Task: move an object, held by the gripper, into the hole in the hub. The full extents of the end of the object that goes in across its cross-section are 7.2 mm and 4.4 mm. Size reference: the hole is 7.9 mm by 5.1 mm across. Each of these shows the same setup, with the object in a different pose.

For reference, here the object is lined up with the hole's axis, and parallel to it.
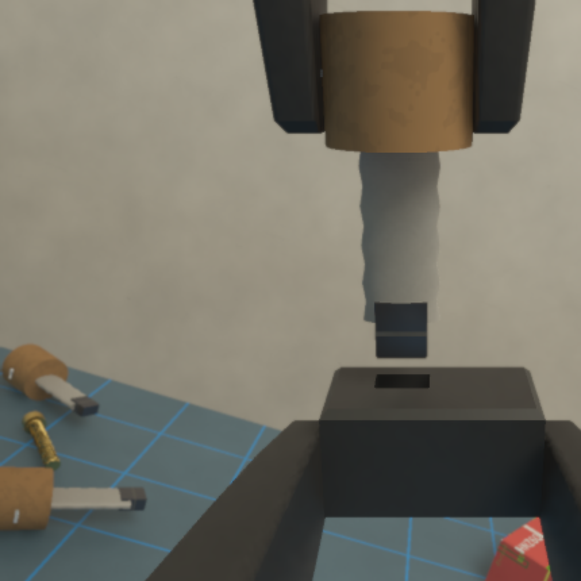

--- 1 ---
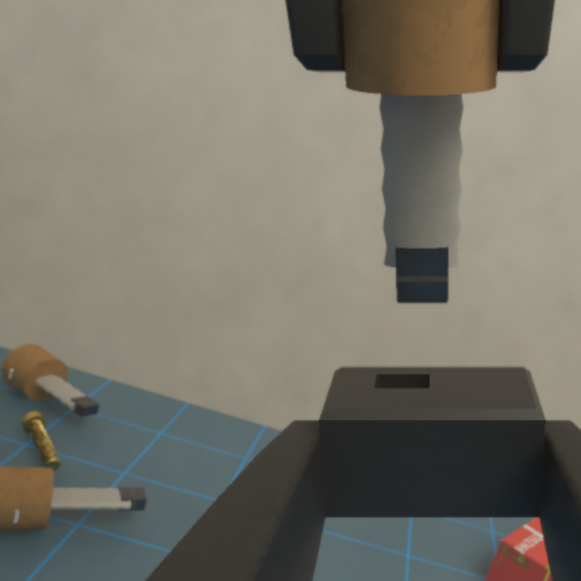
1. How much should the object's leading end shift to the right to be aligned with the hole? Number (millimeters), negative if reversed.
-3.0
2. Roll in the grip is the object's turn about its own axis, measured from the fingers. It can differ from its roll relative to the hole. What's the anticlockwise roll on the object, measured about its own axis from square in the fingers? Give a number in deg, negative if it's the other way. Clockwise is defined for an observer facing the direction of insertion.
0
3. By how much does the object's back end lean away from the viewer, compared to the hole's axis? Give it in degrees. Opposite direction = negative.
-5
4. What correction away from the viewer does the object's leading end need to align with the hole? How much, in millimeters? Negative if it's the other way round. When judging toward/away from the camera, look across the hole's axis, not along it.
-2.5

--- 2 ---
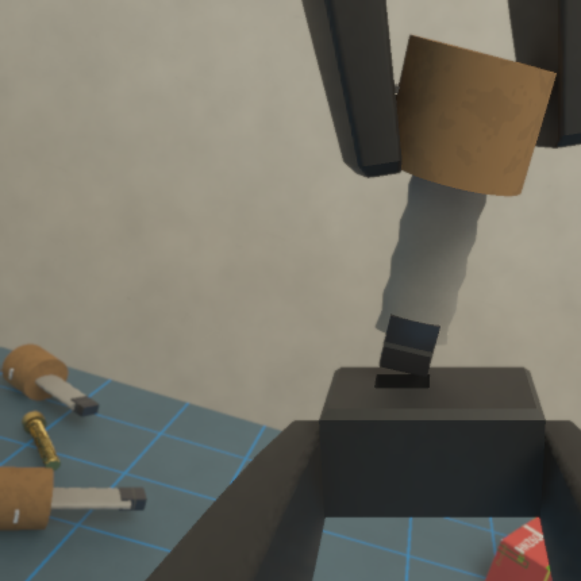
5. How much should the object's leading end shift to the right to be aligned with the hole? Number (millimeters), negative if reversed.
-0.1
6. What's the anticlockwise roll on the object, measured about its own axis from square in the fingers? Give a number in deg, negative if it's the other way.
-19
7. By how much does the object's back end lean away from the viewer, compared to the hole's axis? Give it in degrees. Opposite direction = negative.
-3
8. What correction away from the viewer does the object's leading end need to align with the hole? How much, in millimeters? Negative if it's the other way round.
-2.4

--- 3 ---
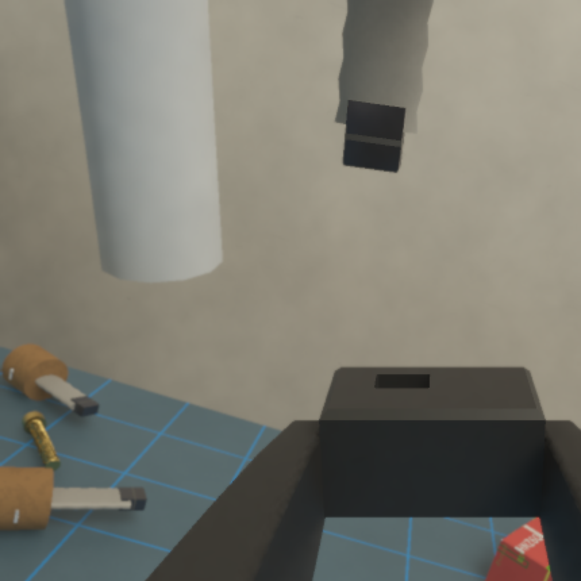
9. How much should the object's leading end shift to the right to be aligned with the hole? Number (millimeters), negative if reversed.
3.6
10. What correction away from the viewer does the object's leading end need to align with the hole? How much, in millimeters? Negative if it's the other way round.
0.1

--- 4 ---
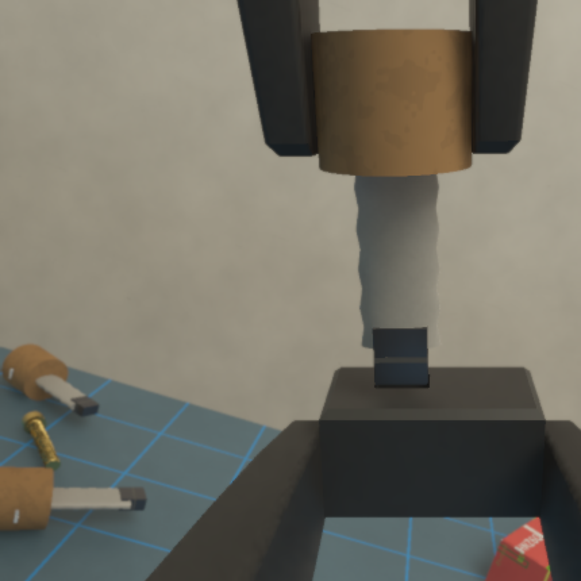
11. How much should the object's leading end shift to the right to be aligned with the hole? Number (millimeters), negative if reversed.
0.1
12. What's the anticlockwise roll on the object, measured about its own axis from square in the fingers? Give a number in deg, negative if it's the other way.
0
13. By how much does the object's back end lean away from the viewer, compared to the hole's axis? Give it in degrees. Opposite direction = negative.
0
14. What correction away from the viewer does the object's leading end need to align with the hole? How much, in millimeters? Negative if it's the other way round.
4.3

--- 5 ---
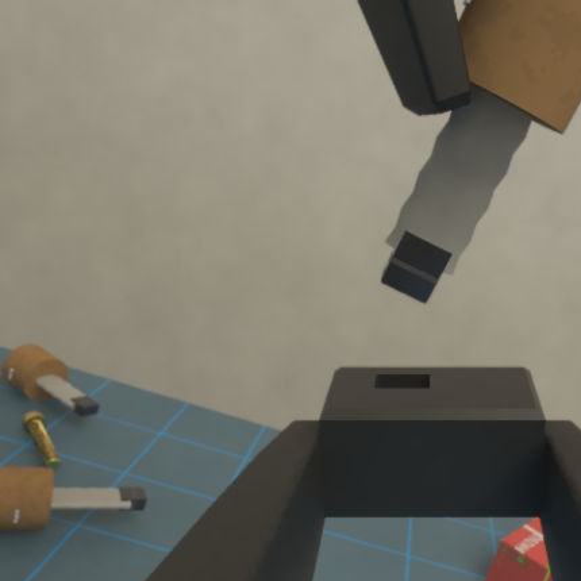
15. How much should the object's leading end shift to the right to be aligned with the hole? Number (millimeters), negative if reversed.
-0.2
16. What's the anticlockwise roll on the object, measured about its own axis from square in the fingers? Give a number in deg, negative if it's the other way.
-27
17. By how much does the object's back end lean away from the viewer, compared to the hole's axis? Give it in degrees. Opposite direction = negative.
1
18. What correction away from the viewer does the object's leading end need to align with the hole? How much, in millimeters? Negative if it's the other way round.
-2.9

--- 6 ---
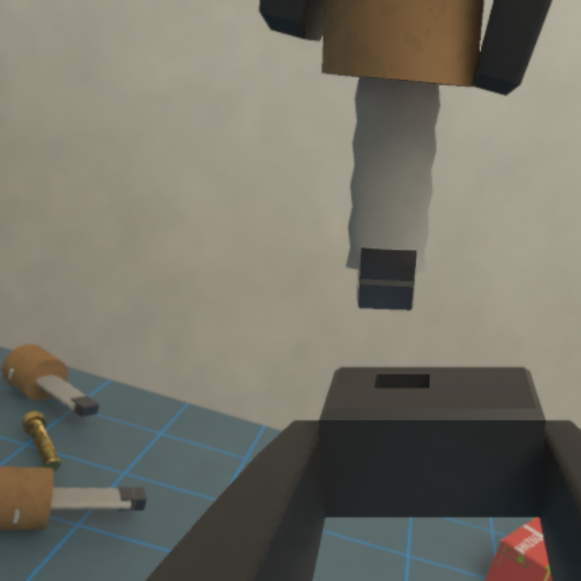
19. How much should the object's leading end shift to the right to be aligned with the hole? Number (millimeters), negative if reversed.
2.4
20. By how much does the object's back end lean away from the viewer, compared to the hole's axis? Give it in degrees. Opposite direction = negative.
1
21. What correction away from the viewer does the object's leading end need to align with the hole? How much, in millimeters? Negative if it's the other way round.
2.9

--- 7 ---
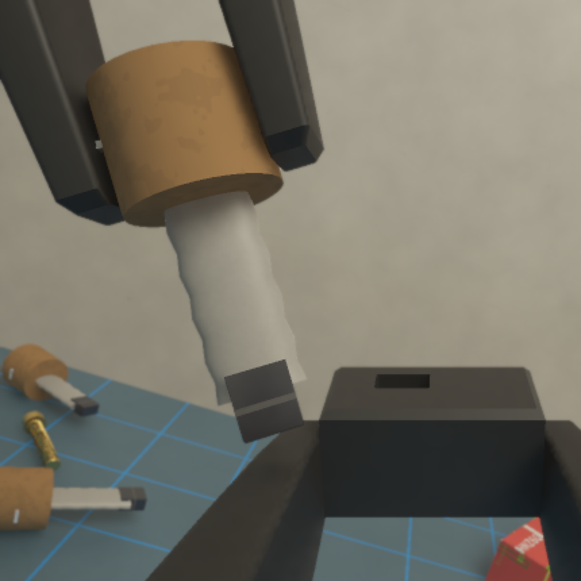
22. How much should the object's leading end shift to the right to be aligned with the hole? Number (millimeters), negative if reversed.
16.7
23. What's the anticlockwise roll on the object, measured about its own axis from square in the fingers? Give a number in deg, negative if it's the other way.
13
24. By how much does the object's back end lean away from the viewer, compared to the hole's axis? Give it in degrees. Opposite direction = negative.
22
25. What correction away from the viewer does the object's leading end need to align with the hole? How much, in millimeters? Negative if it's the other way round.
17.2
